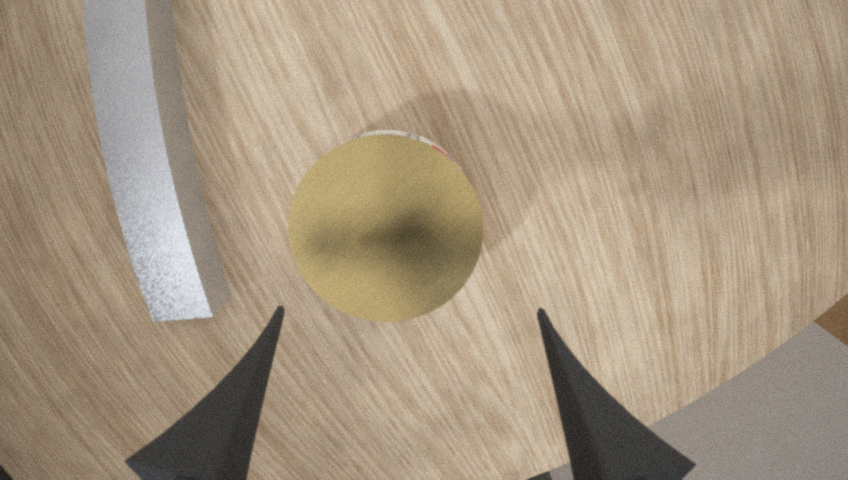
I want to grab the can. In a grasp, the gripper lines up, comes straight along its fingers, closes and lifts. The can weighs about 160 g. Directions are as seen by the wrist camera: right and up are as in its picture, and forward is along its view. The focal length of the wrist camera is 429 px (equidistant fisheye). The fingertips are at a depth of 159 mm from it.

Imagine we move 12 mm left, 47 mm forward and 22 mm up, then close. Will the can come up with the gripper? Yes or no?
Yes

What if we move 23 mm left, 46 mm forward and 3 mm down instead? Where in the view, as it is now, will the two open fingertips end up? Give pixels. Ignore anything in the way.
(271, 299) and (467, 303)

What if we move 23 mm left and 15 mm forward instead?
(245, 301) and (474, 306)
